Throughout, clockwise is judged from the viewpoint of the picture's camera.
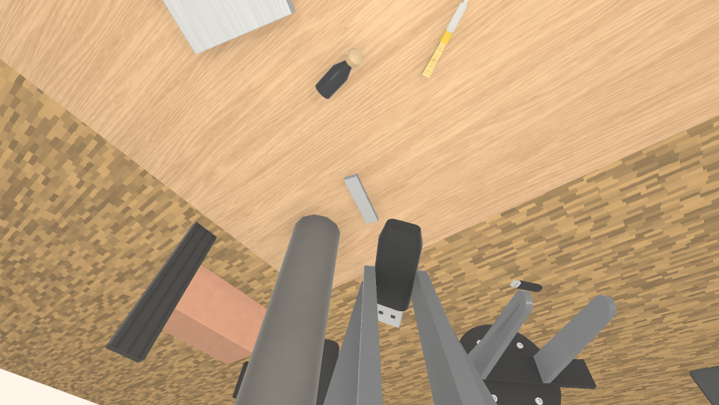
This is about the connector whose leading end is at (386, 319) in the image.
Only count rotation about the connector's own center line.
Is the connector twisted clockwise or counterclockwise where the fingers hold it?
Clockwise
